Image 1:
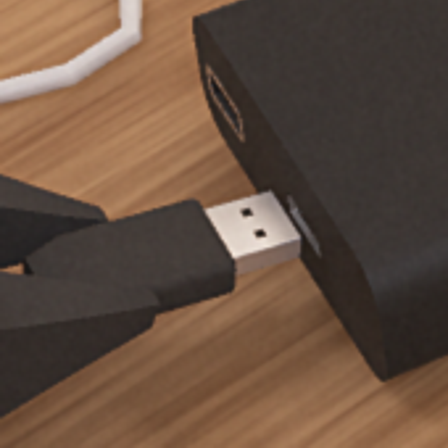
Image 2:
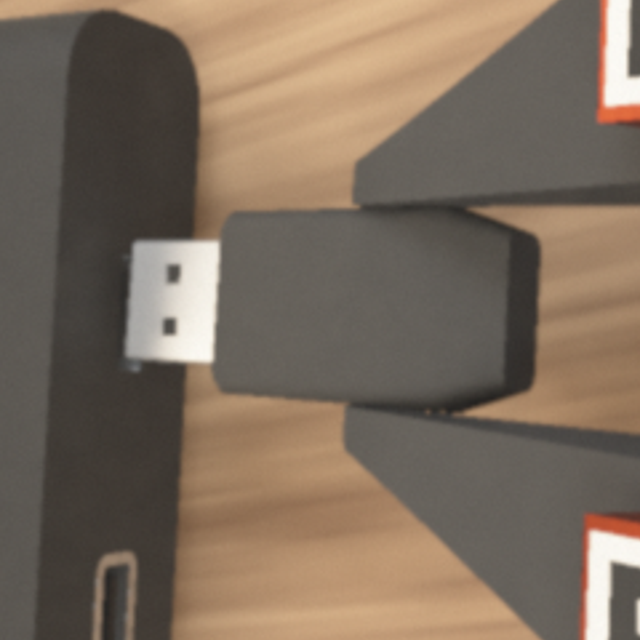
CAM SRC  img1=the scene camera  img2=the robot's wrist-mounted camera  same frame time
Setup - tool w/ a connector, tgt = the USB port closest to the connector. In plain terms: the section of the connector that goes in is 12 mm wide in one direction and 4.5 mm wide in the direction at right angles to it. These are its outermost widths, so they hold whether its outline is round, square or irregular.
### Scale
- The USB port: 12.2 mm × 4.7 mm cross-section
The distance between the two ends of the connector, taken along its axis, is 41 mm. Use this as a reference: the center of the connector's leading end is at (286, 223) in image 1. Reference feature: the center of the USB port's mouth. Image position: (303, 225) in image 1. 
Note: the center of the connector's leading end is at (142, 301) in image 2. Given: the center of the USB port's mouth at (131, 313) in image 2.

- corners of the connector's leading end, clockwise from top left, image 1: (271, 189), (302, 237), (300, 257), (270, 210)

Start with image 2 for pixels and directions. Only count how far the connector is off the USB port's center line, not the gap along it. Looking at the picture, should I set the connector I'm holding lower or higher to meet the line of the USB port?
lower

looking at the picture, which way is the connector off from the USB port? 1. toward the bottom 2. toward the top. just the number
2

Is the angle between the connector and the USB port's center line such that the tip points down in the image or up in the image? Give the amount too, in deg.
1.1 degrees down
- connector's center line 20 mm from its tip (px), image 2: (307, 305)

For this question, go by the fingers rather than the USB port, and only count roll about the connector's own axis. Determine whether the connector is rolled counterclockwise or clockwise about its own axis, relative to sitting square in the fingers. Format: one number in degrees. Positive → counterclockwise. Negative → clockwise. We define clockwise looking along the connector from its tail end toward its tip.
-3.8

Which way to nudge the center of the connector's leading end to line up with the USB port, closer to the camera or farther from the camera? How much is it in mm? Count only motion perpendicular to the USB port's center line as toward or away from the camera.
3.1 mm farther
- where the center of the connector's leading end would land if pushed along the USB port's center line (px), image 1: (305, 216)
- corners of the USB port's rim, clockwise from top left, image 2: (122, 254), (146, 257), (139, 370), (116, 370)

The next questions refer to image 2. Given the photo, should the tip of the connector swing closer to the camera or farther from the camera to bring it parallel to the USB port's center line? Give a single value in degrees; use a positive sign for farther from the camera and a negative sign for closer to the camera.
-8.7

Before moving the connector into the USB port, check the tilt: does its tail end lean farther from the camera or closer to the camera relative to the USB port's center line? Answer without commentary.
closer
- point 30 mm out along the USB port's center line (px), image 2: (405, 329)
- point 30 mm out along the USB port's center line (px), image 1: (126, 295)
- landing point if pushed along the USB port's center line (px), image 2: (116, 299)
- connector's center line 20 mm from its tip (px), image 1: (167, 258)
